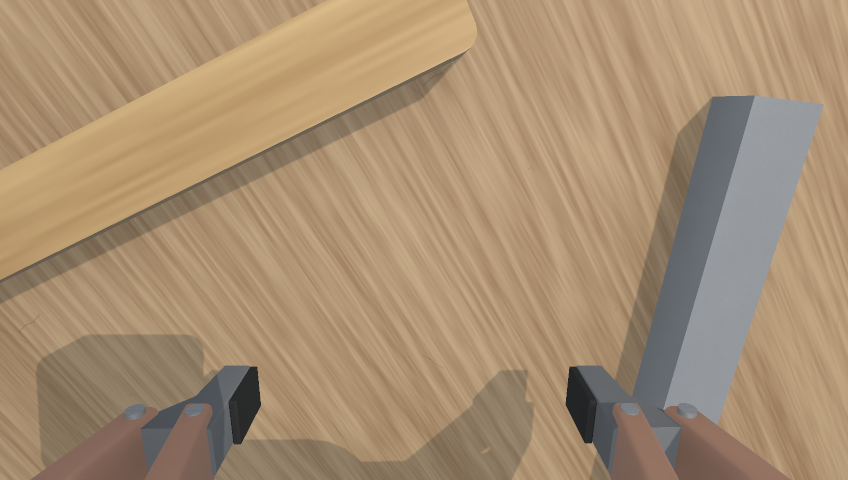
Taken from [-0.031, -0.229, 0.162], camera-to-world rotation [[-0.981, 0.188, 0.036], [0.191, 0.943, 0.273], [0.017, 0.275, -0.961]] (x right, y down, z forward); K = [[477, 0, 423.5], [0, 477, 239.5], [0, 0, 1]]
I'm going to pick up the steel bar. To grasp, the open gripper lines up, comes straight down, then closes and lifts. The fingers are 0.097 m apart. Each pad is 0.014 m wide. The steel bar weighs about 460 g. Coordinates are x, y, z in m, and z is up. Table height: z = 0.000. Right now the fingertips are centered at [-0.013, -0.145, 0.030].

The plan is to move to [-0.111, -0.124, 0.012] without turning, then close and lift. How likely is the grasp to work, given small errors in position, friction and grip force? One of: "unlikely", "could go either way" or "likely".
likely

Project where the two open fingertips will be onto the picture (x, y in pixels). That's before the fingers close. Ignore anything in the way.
[557, 358] and [827, 358]

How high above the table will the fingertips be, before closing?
0.012 m
